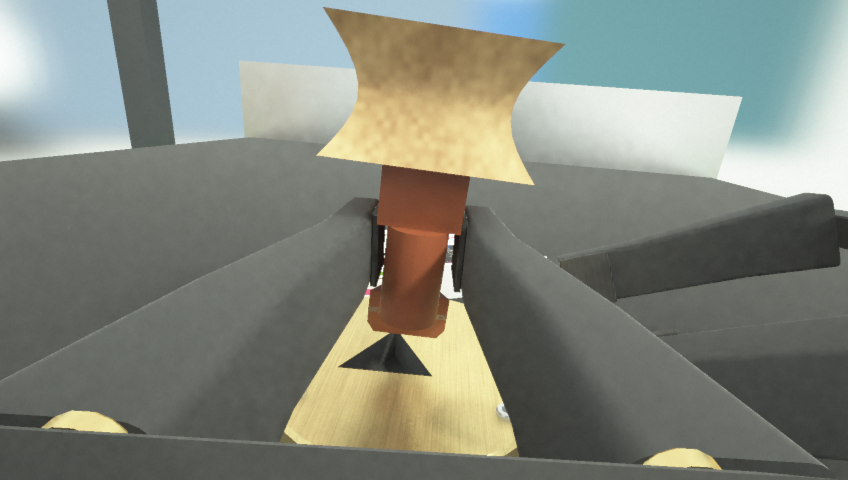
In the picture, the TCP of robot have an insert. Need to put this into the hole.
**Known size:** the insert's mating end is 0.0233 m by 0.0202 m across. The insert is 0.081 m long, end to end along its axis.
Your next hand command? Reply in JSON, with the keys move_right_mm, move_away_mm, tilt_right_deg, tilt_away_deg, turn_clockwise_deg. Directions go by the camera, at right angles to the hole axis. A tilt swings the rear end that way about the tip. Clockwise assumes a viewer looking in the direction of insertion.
{"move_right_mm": -4.8, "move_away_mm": -3.2, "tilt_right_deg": -3, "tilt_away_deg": 0, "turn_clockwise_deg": 3}
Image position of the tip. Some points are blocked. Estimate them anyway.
(405, 325)
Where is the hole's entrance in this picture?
(389, 355)
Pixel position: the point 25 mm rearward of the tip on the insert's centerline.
(415, 252)
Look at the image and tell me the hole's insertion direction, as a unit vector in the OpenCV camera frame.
[-0.08, 0.94, 0.32]
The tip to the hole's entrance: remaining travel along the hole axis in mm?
9.3 mm
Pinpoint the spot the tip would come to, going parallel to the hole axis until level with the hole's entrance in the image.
(404, 350)
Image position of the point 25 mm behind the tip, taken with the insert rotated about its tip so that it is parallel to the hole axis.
(410, 251)
